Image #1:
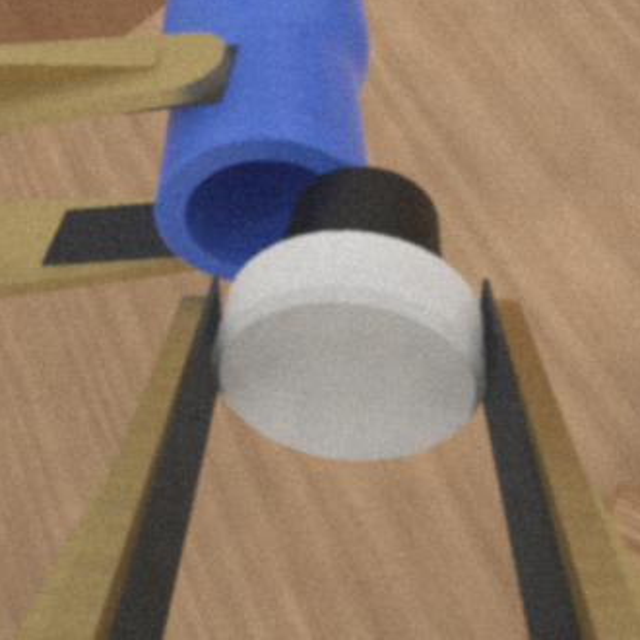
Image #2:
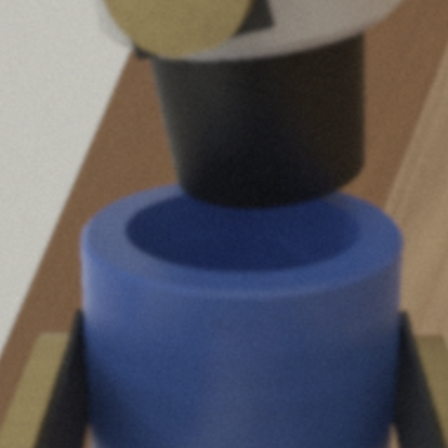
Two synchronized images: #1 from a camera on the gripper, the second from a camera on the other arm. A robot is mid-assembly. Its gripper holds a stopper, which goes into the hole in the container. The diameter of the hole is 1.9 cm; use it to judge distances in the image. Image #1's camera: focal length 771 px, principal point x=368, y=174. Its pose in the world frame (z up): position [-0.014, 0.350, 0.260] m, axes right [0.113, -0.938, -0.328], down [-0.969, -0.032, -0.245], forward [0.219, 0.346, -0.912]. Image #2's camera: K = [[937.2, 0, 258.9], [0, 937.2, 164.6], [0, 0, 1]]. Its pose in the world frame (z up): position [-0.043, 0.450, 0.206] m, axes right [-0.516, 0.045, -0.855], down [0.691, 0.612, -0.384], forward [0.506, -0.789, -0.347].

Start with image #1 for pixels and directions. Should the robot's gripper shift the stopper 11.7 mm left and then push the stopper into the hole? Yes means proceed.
No. Swing the stopper's rear end 10° right and 5° away from the camera, pivoting on its leading end. Then make that move, and push it straight in.
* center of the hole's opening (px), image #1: x=266, y=218
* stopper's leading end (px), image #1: x=365, y=224
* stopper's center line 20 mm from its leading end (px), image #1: x=349, y=360
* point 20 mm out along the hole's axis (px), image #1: x=265, y=364
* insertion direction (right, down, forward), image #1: [-0.09, -0.69, 0.72]
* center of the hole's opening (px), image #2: x=243, y=225
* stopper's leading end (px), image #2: x=270, y=164
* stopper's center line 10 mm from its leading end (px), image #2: x=258, y=61
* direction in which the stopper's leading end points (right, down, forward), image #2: [0.11, 0.90, 0.42]
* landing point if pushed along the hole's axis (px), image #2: x=270, y=182
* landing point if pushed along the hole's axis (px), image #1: x=364, y=213
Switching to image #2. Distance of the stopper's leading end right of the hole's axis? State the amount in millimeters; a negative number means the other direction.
2.3
